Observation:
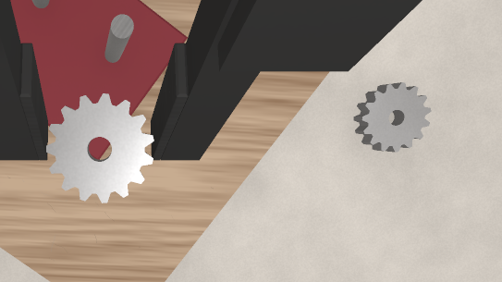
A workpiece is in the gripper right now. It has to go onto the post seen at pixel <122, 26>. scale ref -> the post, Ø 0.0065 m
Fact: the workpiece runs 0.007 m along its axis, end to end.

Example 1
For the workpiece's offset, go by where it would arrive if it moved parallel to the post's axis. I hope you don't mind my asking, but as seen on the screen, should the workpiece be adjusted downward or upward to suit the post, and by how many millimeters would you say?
Upward, 33.9 mm
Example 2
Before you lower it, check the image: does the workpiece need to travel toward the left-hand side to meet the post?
No
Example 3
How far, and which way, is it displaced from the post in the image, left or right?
6.1 mm left
